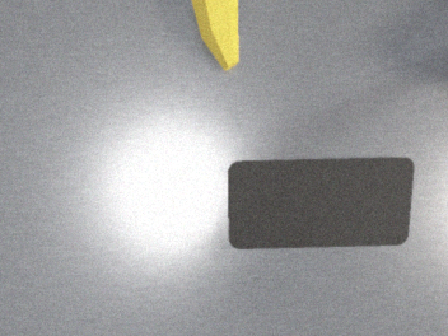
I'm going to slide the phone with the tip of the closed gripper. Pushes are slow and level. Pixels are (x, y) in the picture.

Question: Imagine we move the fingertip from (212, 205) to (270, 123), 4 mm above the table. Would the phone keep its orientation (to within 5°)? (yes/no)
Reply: no
